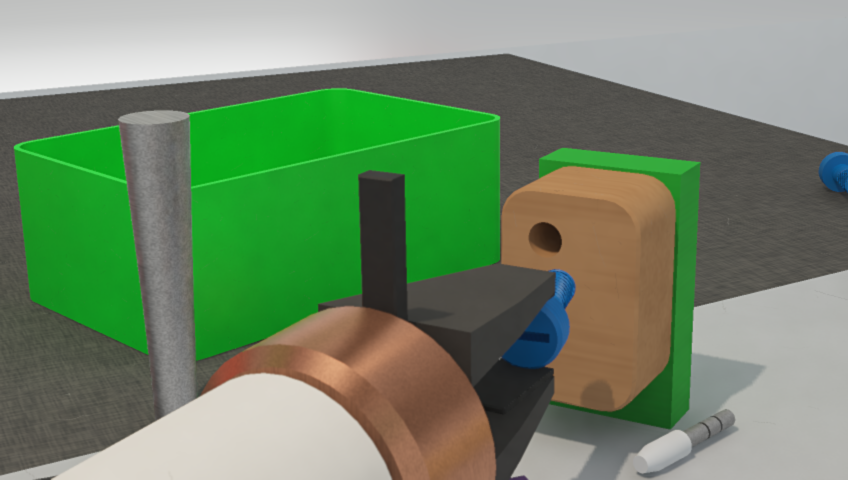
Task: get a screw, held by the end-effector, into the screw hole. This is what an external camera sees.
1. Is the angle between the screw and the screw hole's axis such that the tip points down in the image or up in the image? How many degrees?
4 deg up

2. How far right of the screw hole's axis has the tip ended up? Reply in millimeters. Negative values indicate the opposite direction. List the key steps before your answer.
Tip at (558, 285), screw hole at (545, 239)
Gap along the axis ≈ 21.0 mm
Pushed straight in, it lands at (584, 267)
Its miss has a component of 40.8 px right
Scale that way ≈ 2.79 px/mm
Offset = 40.8 / 2.79 = 14.6 mm
=> +14.6

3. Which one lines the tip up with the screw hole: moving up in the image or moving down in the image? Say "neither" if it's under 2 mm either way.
up
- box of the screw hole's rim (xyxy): [528, 222, 561, 257]
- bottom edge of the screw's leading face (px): (558, 302)
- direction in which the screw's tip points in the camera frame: [0.35, -0.34, 0.87]
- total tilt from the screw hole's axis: 10 deg
